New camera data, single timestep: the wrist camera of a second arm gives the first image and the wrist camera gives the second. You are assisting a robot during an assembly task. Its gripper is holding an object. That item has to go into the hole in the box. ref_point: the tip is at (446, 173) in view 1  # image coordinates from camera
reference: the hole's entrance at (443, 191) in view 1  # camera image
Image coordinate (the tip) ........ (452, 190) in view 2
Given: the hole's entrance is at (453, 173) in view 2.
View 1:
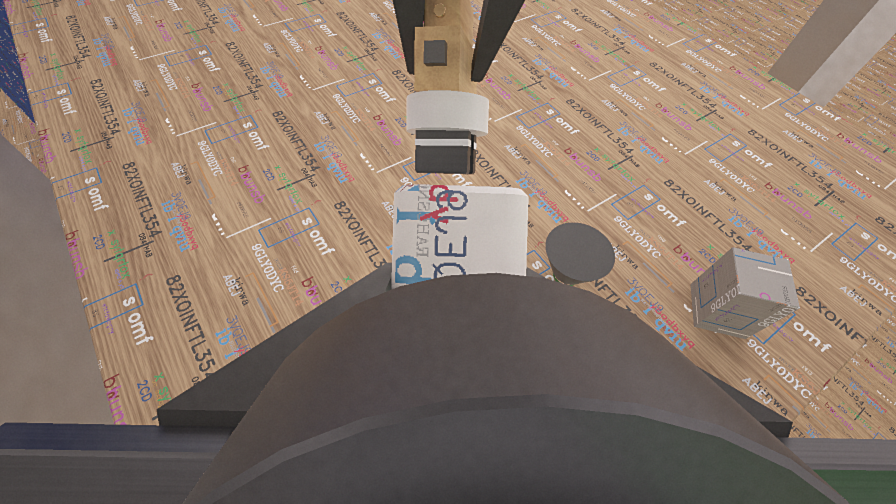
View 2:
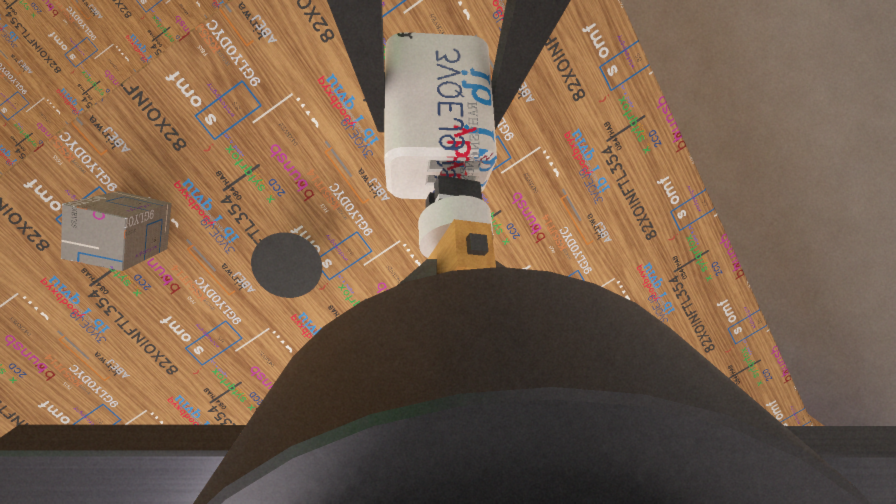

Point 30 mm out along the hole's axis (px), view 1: (446, 98)
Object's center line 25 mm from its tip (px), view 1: (448, 93)
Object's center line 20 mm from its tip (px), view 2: (455, 236)
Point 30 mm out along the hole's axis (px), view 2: (456, 248)
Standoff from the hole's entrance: 6 mm
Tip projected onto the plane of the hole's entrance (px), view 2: (451, 176)
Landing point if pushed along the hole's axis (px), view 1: (445, 191)
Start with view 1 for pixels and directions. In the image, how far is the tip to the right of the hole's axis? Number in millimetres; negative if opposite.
1
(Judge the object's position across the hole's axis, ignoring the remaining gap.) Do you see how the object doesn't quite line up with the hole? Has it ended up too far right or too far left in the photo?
It's ended up too far right.
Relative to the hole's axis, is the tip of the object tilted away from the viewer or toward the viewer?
Away
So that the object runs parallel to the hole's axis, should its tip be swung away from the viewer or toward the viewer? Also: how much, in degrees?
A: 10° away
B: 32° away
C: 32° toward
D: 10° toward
D
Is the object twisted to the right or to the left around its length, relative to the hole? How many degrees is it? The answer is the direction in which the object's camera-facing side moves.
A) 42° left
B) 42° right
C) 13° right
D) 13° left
D
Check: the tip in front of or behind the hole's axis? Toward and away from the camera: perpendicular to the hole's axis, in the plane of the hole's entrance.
Behind
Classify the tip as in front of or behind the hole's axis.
Behind
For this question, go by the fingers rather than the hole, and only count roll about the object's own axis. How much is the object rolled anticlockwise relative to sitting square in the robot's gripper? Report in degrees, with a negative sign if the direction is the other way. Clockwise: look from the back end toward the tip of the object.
-18
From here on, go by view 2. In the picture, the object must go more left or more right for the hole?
More right
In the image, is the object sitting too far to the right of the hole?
No
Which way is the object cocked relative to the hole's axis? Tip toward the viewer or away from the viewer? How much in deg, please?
10° away
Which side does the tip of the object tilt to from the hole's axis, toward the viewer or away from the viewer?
Away
